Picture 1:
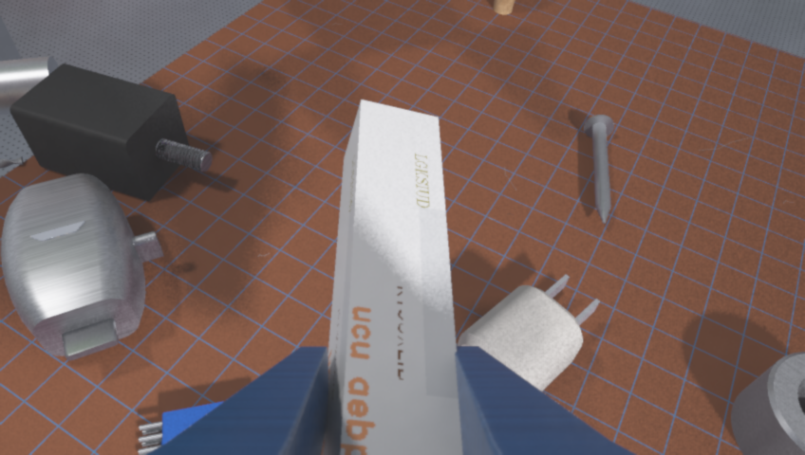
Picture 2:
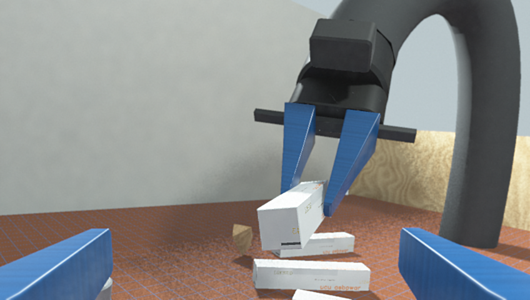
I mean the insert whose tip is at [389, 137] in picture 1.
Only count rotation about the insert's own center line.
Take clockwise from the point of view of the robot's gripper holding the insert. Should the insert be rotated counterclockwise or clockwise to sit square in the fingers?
counterclockwise
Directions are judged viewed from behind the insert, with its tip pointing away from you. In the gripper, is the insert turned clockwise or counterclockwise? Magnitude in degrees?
clockwise, 15.4°
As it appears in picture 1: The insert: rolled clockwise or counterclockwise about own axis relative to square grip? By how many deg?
clockwise, 15.4°
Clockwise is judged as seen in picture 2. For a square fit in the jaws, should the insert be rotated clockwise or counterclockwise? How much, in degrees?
clockwise, 15.4°
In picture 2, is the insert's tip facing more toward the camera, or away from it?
toward
